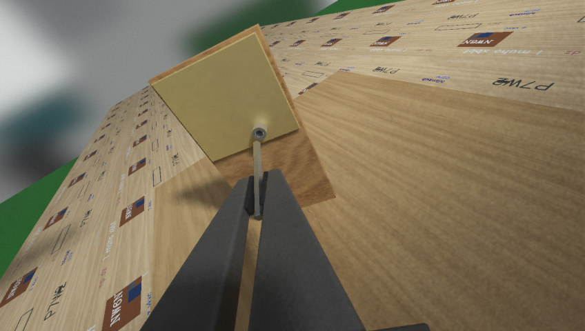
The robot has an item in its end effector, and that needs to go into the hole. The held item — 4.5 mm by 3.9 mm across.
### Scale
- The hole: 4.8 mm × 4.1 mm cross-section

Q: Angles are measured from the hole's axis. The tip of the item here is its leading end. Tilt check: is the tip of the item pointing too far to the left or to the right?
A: left
